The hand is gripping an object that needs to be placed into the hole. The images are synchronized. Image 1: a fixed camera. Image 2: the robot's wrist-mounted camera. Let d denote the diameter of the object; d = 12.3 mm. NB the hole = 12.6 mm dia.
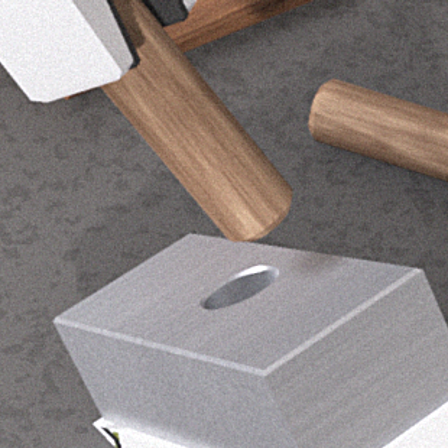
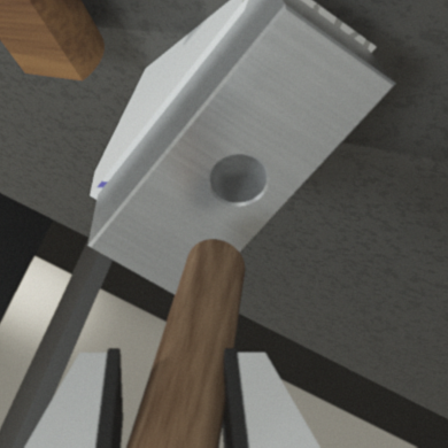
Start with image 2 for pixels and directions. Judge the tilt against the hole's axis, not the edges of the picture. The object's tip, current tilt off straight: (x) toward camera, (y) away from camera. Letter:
y

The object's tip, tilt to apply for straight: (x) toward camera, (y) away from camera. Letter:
x

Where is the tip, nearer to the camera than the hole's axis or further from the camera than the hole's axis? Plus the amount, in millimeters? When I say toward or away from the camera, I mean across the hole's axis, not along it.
Further, 11.6 mm

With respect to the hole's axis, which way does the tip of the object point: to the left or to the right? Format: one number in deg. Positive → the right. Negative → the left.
10
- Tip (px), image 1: x=265, y=220
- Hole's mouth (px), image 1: x=239, y=287
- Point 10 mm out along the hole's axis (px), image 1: x=213, y=232
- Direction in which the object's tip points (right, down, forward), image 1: [0.56, 0.68, 0.47]
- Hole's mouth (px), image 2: x=238, y=180
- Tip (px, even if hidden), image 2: x=216, y=262
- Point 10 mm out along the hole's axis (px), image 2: x=243, y=208
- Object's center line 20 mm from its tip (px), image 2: x=202, y=323
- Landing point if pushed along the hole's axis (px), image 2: x=213, y=226
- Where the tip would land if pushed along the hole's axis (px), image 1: x=295, y=286

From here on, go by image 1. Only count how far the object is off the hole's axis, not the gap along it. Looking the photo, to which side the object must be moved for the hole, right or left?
Left

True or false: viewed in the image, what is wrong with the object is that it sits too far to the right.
True

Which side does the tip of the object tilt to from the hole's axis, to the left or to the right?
Right
